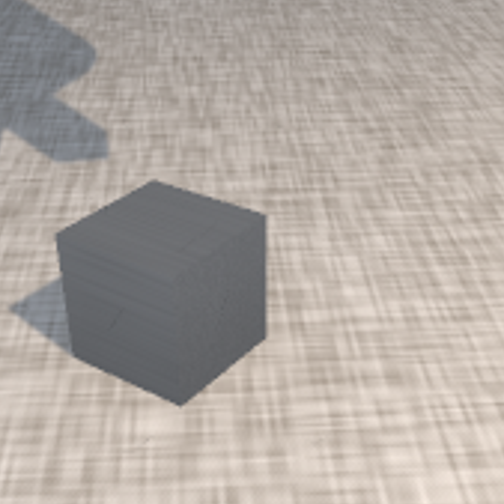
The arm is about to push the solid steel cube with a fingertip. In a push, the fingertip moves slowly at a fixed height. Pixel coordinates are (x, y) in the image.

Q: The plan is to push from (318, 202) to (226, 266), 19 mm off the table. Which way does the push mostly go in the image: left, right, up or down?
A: left

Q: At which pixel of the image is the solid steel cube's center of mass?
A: (166, 288)

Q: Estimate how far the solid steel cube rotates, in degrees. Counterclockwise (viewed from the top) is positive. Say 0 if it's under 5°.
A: -38
